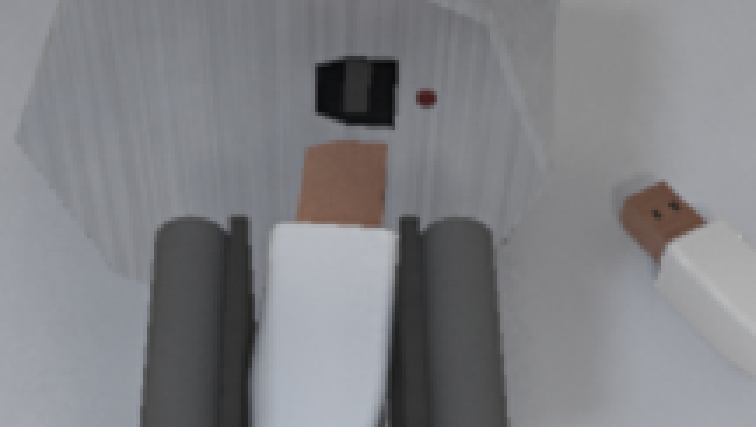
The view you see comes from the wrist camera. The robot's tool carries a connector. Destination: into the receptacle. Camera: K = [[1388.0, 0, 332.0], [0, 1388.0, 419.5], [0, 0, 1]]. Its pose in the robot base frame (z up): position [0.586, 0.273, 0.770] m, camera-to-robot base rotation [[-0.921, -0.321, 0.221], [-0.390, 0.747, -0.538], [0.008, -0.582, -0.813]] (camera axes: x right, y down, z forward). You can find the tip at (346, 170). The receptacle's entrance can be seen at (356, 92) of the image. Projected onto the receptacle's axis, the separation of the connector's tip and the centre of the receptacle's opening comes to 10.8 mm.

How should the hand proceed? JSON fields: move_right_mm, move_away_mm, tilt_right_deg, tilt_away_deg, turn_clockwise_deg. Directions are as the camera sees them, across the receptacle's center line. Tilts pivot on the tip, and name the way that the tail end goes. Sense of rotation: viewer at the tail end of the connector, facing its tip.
{"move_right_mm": 0.0, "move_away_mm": 0.1, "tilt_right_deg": 0, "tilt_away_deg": 0, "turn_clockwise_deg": 0}
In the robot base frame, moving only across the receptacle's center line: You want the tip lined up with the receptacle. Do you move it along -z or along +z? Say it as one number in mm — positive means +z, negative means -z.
0
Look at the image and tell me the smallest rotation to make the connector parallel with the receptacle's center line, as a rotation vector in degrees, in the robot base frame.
[0, 0, 0]
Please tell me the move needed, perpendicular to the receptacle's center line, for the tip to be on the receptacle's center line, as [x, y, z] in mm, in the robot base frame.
[0.0, 0.0, -0.1]
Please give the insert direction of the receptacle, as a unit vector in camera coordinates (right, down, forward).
[0.09, -0.81, 0.58]
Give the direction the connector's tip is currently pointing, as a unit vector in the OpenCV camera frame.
[0.09, -0.81, 0.58]
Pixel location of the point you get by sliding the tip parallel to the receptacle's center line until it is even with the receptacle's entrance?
(356, 91)
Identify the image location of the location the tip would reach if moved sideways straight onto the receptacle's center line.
(346, 171)
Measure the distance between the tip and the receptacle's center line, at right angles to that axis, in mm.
0
